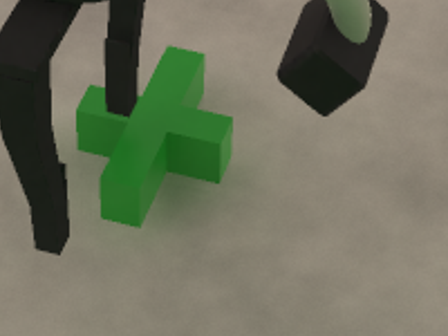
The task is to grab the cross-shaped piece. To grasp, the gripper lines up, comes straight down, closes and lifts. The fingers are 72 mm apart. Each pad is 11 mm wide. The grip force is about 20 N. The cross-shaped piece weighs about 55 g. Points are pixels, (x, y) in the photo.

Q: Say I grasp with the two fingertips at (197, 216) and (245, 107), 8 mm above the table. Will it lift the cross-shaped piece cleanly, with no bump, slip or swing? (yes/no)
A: yes
